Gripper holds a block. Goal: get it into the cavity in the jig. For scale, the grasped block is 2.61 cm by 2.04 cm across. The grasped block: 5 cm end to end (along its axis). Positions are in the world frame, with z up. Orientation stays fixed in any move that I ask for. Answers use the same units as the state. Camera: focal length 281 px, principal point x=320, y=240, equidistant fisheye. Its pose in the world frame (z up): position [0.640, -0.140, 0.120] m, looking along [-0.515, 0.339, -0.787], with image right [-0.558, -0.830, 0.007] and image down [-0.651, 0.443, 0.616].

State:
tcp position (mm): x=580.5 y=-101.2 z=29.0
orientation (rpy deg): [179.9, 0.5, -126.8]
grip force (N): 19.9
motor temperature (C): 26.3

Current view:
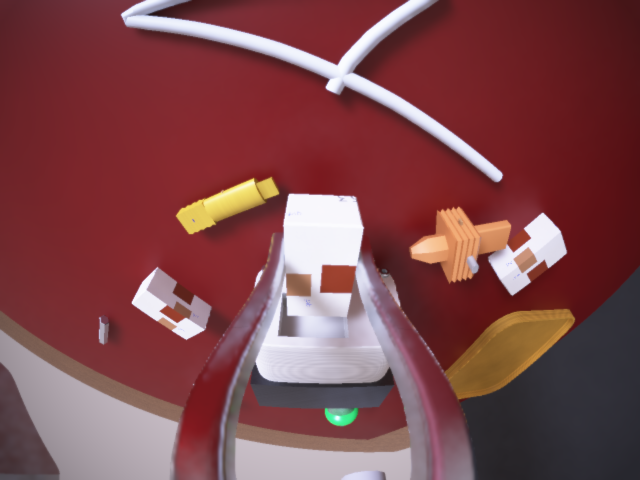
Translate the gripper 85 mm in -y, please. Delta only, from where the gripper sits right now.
x=0.0 y=-85.0 z=0.0

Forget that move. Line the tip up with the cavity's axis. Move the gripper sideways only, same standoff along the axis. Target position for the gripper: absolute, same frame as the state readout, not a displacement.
x=581.4 y=-100.1 z=31.4
